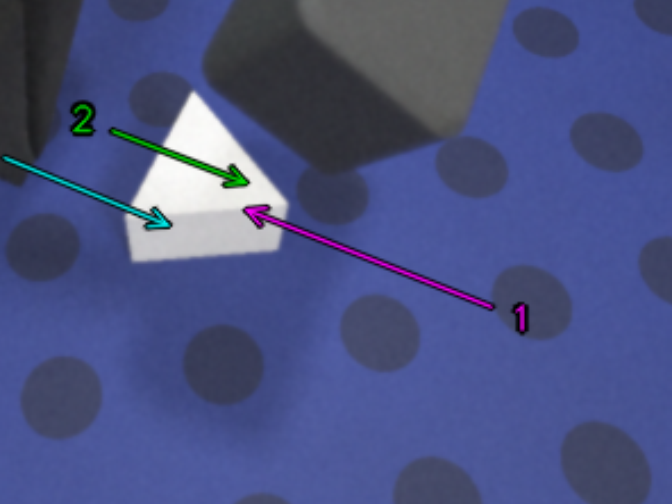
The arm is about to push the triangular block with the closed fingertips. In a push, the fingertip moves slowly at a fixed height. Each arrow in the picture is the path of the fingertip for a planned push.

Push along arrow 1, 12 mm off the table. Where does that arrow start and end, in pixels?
From (491, 306) to (246, 209)

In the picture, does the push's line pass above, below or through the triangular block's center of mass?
Through it

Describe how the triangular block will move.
It slides along with almost no turn.
